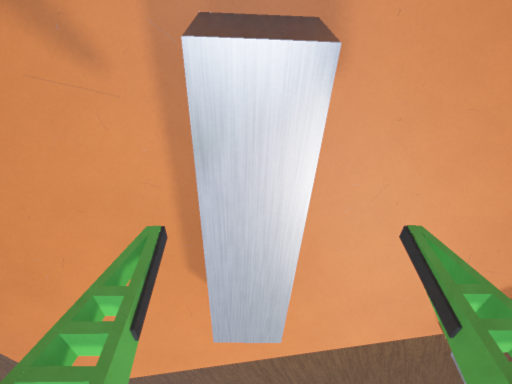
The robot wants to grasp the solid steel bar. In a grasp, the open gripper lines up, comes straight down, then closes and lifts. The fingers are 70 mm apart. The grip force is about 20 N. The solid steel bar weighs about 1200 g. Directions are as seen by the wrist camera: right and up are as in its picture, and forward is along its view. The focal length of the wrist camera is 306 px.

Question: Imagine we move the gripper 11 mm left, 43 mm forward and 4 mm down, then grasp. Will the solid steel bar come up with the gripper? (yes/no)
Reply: yes

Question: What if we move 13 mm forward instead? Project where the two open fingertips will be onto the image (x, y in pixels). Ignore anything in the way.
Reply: [177, 226] and [383, 226]

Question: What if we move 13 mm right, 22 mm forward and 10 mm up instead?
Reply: [218, 196] and [407, 196]

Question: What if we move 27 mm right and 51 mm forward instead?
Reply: [257, 217] and [407, 216]

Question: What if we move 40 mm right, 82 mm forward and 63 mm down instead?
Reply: [279, 324] and [402, 324]

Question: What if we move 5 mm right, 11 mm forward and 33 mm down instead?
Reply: [190, 326] and [398, 324]

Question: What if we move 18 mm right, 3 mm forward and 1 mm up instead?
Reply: [227, 226] and [453, 226]
